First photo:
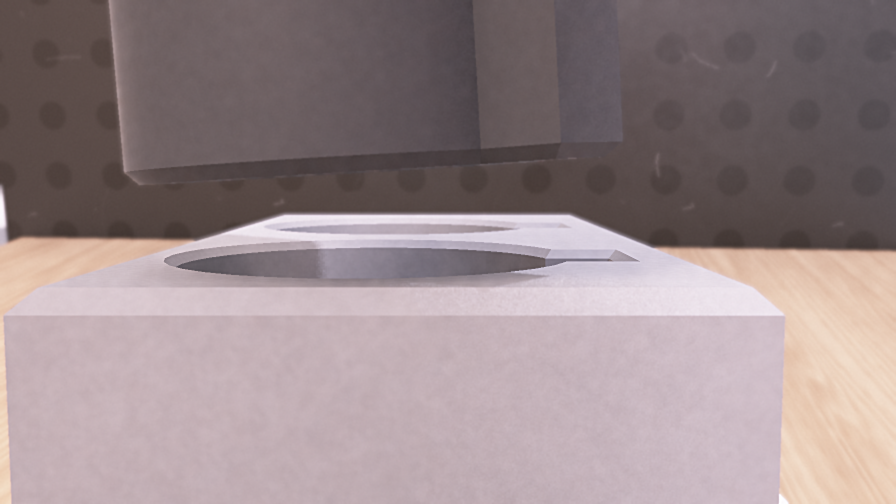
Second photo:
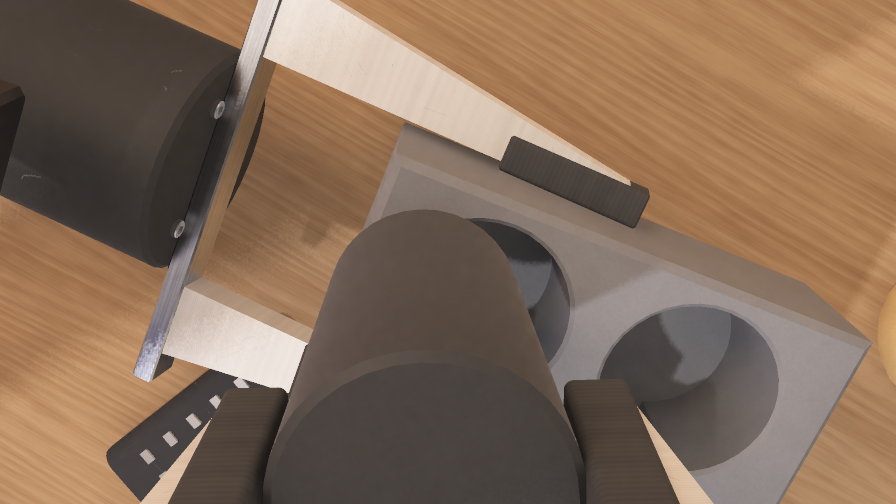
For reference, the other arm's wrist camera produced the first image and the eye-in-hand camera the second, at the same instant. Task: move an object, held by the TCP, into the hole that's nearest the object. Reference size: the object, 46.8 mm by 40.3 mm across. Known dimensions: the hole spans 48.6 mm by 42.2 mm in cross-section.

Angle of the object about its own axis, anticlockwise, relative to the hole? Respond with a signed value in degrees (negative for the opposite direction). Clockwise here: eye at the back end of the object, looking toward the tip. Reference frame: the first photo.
-36
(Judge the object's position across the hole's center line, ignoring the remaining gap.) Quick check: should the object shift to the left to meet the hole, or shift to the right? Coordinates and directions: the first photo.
It should shift to the right.
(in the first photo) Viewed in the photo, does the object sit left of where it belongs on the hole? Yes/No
Yes
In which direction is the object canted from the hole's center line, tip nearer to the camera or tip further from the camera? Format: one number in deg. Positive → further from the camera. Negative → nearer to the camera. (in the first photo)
-1
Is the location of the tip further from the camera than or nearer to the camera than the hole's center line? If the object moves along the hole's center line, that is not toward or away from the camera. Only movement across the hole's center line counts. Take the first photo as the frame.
Nearer
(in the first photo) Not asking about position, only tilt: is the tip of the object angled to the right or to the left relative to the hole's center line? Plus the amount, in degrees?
3° right
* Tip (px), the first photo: [345, 173]
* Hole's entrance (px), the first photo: [370, 254]
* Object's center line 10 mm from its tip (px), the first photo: [338, 67]
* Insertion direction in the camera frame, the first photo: [0.00, 1.00, 0.09]
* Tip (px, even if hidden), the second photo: [423, 300]
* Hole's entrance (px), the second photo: [477, 312]
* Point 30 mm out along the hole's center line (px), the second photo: [482, 366]
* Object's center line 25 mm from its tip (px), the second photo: [424, 338]
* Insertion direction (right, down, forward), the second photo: [0.00, -0.29, 0.96]
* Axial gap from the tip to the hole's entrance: 0.0091 m
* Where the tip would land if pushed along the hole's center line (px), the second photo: [424, 286]
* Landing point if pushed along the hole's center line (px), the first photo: [346, 267]
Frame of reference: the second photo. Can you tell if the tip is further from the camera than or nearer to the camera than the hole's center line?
Nearer
